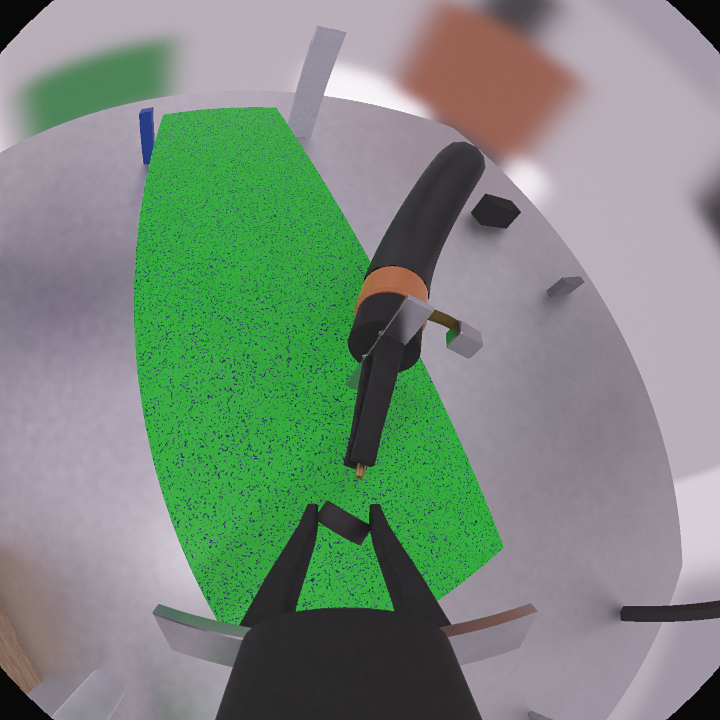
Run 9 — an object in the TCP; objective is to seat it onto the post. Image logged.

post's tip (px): (358, 478)
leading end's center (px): (349, 513)
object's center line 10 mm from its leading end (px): (340, 527)
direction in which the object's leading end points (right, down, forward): [0.51, -0.74, 0.44]
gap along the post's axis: 25.9 mm
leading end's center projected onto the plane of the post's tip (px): (358, 474)
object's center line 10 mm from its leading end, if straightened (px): (346, 528)
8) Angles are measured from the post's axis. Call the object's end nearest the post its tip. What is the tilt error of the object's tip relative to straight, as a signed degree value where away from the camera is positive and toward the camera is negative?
-11°
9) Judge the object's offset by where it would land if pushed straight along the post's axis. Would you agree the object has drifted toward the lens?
Yes
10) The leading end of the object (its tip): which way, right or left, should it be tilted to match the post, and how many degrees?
Left, 19°
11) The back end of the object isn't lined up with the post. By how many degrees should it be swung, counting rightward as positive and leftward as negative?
+19°
